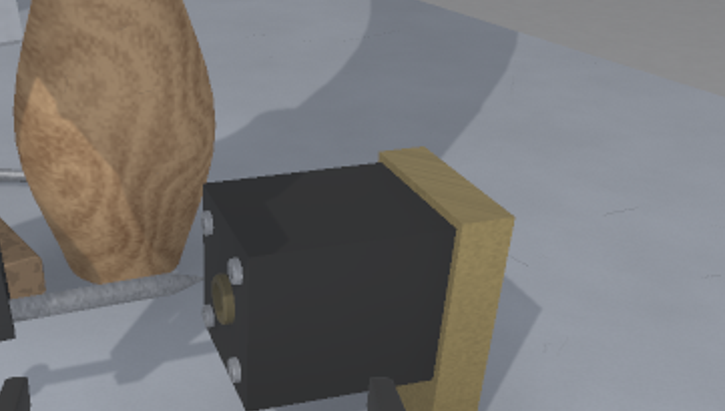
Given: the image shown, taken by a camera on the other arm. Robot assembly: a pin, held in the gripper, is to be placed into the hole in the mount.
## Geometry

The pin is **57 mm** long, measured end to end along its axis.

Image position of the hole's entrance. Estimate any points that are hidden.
(217, 300)
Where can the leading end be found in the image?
(202, 278)
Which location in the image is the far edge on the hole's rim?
(213, 300)
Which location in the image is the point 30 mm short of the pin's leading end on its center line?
(35, 307)
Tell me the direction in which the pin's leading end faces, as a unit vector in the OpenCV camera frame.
[0.96, -0.17, 0.24]
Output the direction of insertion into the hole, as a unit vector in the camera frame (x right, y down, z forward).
[0.97, -0.14, 0.20]
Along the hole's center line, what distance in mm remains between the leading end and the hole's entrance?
1.8 mm
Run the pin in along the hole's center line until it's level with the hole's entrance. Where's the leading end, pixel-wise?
(212, 277)
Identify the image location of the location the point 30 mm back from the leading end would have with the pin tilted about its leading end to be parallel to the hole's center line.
(34, 302)
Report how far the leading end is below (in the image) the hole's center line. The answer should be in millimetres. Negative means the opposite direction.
-4.2
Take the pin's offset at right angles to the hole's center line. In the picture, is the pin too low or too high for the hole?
It's too high in the picture.
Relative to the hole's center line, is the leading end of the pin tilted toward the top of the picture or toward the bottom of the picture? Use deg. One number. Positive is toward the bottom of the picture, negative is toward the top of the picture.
-2
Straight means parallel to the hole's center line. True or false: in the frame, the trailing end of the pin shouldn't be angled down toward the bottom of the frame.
True
